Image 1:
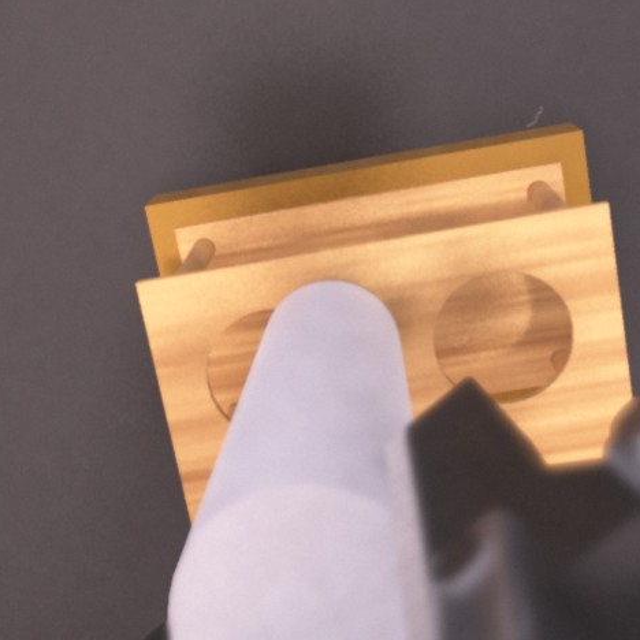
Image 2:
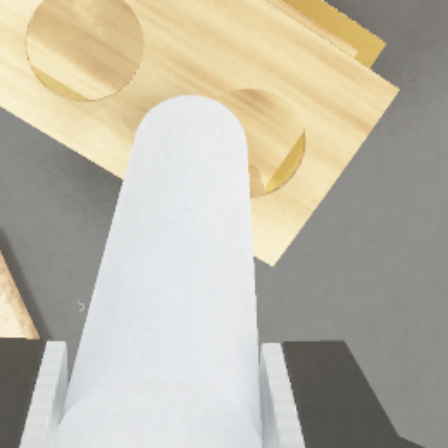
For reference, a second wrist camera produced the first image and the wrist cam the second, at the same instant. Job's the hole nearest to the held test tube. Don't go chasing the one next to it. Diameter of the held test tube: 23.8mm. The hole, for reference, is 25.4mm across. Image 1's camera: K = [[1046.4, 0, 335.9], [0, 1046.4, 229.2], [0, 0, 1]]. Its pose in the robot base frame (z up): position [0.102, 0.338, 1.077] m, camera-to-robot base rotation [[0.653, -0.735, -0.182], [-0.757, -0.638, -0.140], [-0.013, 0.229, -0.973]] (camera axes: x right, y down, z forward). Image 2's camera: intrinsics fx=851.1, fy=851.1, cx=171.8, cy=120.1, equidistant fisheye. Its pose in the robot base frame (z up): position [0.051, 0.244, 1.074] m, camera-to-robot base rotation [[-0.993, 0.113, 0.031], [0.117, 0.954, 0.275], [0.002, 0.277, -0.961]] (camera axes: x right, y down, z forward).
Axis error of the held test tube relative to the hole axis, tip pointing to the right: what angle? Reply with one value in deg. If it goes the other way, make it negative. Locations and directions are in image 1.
1

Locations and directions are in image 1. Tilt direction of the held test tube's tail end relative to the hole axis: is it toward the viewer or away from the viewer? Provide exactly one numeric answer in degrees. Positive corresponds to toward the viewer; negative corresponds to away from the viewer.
5

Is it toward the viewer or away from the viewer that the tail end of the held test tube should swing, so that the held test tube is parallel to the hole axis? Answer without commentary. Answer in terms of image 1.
away

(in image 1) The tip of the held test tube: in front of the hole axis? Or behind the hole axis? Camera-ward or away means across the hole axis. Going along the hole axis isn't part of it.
in front

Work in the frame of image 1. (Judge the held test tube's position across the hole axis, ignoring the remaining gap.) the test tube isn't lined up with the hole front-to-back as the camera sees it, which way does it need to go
back, away from the camera
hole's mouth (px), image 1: (275, 375)
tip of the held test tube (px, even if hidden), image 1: (331, 346)
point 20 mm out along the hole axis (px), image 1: (267, 420)
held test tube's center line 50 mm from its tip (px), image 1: (322, 442)
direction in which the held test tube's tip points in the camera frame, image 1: [0.02, -0.14, 0.99]
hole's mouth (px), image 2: (248, 144)
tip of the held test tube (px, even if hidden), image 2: (190, 147)
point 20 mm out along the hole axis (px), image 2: (257, 175)
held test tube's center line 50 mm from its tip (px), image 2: (178, 266)
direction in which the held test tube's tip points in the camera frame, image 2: [0.06, -0.35, 0.94]
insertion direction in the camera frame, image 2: [0.00, -0.28, 0.96]
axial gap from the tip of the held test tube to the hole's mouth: 6 mm
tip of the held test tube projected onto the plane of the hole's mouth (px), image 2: (190, 139)
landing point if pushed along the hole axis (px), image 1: (332, 335)
